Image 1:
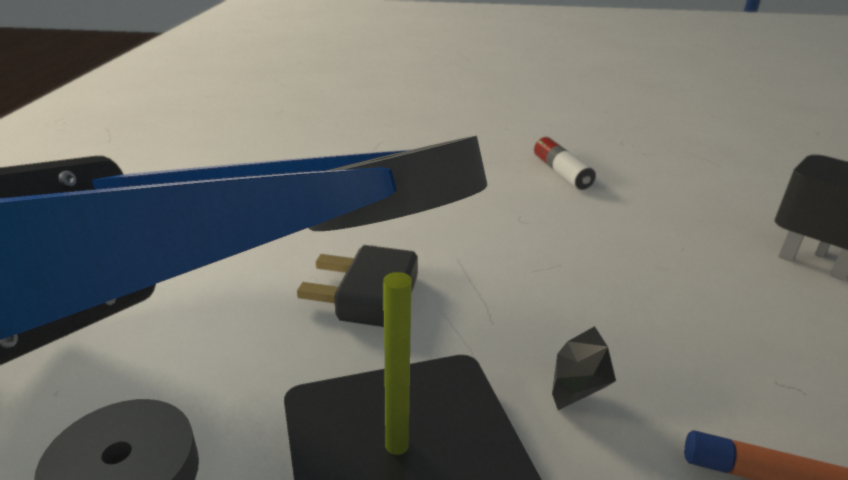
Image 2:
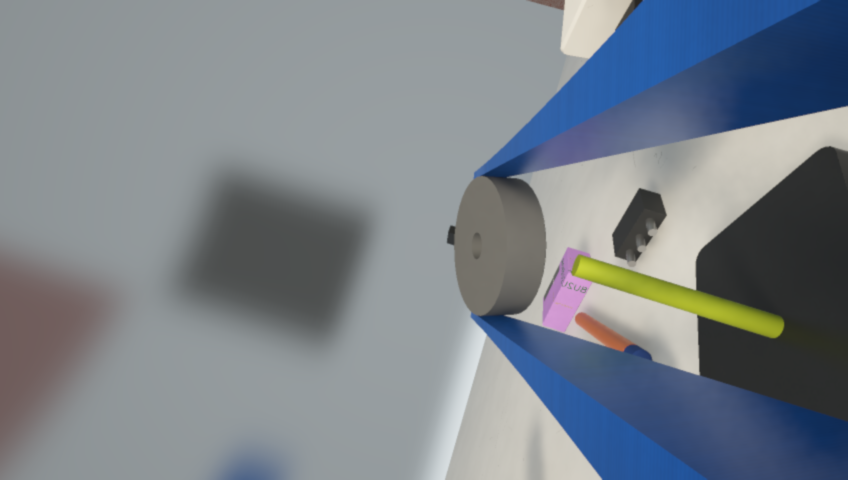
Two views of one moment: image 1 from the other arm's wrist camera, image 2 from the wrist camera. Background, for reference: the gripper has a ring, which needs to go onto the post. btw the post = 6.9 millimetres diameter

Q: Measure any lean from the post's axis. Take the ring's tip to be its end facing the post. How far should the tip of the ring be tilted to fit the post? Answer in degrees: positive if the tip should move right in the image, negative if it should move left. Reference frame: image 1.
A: -14°

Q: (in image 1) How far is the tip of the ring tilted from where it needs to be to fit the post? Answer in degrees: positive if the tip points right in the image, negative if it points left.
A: +14°

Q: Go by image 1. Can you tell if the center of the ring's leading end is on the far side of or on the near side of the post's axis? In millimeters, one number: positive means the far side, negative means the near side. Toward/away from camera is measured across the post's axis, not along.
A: 0.3

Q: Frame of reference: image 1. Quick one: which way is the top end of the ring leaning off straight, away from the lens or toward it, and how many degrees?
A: Away from the lens, 22°

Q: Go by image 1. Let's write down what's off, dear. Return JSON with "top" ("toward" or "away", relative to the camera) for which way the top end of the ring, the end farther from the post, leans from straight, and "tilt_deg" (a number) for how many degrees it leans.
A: {"top": "away", "tilt_deg": 22}

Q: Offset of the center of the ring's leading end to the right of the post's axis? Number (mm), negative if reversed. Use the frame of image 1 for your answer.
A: 0.2
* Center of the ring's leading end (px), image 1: (398, 206)
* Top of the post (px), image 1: (397, 280)
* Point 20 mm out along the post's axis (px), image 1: (397, 207)
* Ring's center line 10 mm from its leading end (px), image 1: (387, 163)
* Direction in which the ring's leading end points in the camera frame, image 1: [0.23, 0.96, 0.17]
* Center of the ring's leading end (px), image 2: (511, 246)
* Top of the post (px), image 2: (575, 265)
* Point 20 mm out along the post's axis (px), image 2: (511, 245)
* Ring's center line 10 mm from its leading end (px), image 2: (480, 245)
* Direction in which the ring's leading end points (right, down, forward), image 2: [0.96, 0.01, 0.28]
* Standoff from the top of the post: 20.0 mm
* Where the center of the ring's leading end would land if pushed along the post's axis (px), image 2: (575, 266)
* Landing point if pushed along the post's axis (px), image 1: (398, 279)

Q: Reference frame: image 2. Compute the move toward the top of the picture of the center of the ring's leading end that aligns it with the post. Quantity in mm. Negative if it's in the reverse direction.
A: 0.4
